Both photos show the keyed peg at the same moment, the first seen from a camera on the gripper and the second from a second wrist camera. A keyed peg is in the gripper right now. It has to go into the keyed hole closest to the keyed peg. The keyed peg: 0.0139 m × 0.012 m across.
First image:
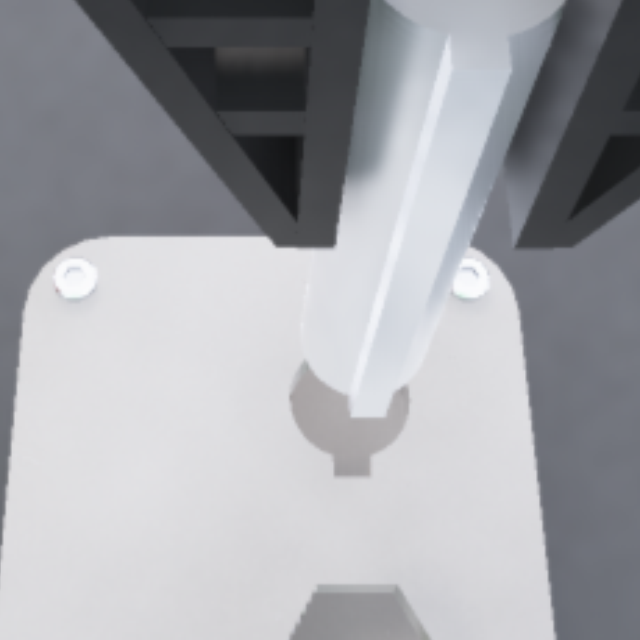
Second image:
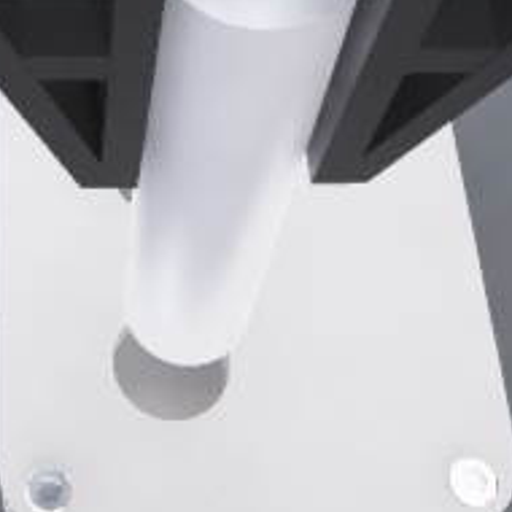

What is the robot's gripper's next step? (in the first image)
It's lined up and straight, so guide it straight in.
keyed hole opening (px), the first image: [349, 398]
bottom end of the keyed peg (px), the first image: [363, 335]
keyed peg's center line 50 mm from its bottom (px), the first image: [442, 46]
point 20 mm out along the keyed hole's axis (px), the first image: [363, 331]
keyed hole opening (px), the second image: [171, 361]
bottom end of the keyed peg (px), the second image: [186, 303]
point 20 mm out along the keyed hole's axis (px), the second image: [188, 299]
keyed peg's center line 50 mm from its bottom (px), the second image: [241, 31]
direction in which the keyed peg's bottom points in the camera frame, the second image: [0.02, 0.51, 0.86]
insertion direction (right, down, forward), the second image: [0.00, 0.51, 0.86]
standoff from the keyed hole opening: 18.8 mm
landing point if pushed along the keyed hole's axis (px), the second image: [171, 361]
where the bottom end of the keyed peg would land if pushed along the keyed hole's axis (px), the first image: [350, 398]
